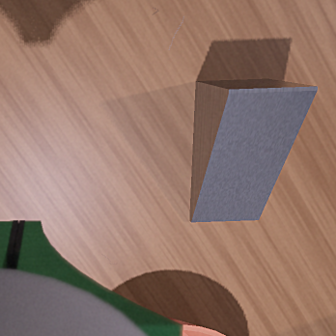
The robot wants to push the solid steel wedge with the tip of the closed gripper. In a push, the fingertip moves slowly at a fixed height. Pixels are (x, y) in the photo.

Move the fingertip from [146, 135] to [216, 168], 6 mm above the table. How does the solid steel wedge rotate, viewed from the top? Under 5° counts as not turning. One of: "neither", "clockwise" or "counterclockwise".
counterclockwise

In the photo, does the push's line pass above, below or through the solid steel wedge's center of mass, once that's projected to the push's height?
Below it

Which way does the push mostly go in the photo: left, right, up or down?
right
